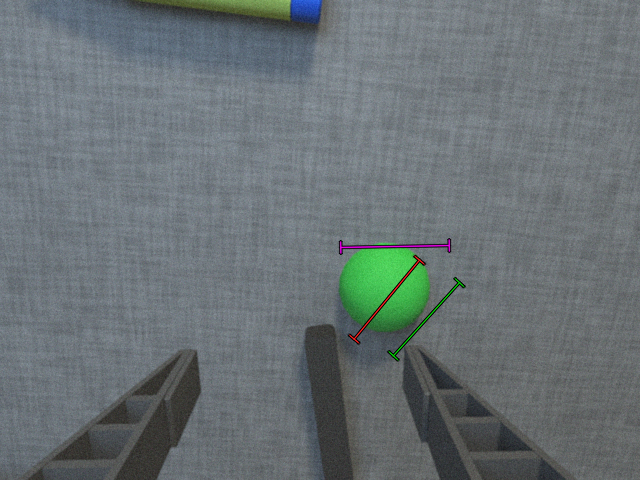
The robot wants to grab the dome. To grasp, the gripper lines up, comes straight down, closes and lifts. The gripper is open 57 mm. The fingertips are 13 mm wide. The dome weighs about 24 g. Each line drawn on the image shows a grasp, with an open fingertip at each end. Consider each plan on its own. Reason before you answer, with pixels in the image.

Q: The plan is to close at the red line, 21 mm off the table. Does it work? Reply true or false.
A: Open fingertips: (354, 339) and (419, 260)
Way in: clear.
The fingers overlap it by 6 mm from their tips.
They meet a corner or a slope.
That's too steep for friction to hold.
Answer: false

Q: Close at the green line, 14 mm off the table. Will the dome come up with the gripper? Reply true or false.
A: Open fingertips: (393, 355) and (459, 282)
Way in: clear.
The fingers overlap it by 3 mm from their tips.
They only catch its edge, so the first finger pushes it aside.
Answer: false
